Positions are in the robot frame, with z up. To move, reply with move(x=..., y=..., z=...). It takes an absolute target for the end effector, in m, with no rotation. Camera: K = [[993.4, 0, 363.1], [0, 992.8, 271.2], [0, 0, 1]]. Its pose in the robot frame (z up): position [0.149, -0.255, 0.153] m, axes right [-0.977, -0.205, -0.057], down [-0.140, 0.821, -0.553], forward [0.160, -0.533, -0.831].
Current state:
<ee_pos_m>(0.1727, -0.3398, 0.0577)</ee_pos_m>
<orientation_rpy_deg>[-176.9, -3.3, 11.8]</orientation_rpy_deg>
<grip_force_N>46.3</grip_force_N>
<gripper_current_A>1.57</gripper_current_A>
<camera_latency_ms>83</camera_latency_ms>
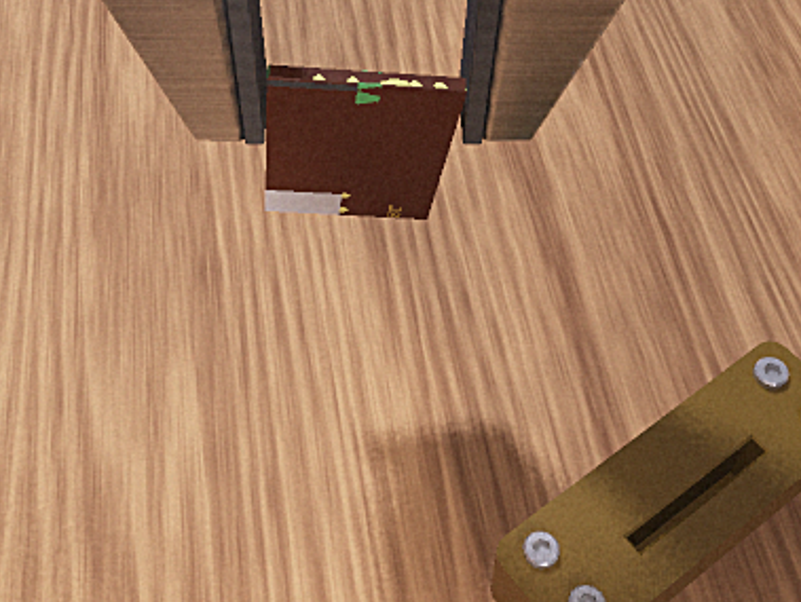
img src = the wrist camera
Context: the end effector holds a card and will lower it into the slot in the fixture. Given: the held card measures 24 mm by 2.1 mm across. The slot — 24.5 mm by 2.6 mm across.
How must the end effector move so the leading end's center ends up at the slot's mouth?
move(x=0.1176, y=-0.3125, z=0.0395)
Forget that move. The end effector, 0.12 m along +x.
move(x=0.2927, y=-0.3398, z=0.0577)
